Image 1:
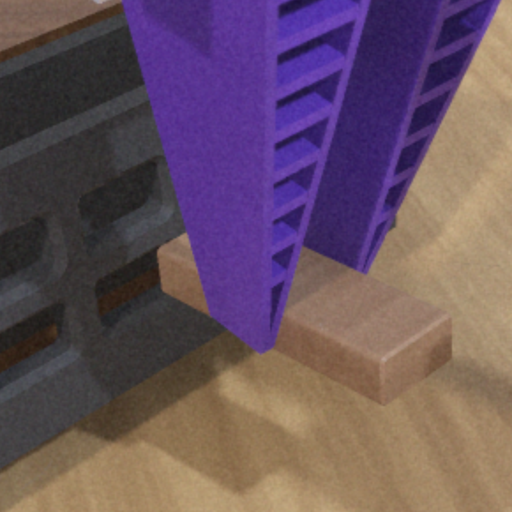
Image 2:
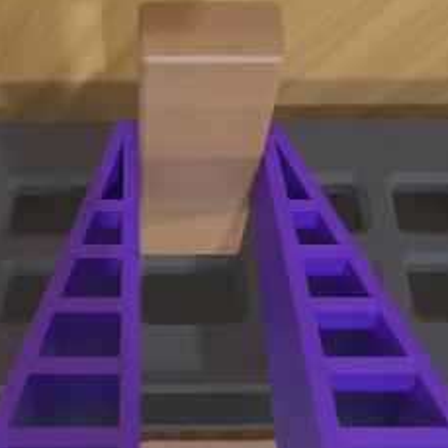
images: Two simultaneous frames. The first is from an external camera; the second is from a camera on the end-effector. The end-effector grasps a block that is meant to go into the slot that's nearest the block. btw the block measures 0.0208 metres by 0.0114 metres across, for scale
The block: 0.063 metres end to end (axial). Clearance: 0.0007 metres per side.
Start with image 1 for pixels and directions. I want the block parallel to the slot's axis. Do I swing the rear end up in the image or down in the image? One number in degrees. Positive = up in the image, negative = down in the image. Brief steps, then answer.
Tip at (194, 250)
50 mm back along its center line: (367, 334)
If it were straight, that would be at (367, 329)
The difference has a component of 4.8 px down in the image
At about 5.14 px/mm, that's 4.8 / 5.14 = 0.9 mm
Its rear end leans asin(0.9 / 50) = 1° that way, so its tip points up in the image
=> 1
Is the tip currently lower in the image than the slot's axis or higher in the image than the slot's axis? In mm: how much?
lower, 2.8 mm
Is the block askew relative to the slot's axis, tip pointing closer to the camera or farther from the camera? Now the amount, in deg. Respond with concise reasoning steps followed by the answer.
Tip at (194, 250)
50 mm back along its center line: (367, 334)
If it were straight, that would be at (367, 329)
The difference has a component of 2.6 px farther from the camera
At about 3.0 px/mm, that's 2.6 / 3.0 = 0.9 mm
Its rear end leans asin(0.9 / 50) = 1° that way, so its tip points closer to the camera
=> closer, 1°
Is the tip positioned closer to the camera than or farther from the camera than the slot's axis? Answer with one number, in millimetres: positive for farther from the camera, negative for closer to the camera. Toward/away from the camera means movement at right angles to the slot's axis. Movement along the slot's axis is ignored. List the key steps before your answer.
Image 1: tip at (194, 250), slot at (127, 206)
Image 2: tip at (187, 230), slot at (189, 288)
Let g be the gap along the axis, d the offset away from image 1's camera, and s the offset downward in image 1
s ≈ 2.8 mm
In image 1 it looks 16.6 mm out along the axis: 0.7 g + 0.72 d = 16.6
In image 2 it looks -2.3 mm across the axis (right is positive): -0.85 d + 0.53 s = -2.3
Solving: g = 19.1 mm, d = 4.5 mm
=> 4.5
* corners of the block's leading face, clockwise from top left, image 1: (157, 248), (225, 212), (229, 252), (162, 289)
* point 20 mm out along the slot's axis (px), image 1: (188, 233)
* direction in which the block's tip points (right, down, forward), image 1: [-0.75, -0.36, 0.56]
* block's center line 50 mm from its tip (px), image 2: (204, 84)
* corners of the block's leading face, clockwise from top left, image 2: (140, 209), (232, 209), (235, 253), (140, 253)
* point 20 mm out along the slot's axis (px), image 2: (195, 251)
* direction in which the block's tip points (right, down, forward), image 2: [0.00, 0.52, 0.85]
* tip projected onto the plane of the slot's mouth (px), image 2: (182, 267)
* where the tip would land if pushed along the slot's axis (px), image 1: (135, 223)
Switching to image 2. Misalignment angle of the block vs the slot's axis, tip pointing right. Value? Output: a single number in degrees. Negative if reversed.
0
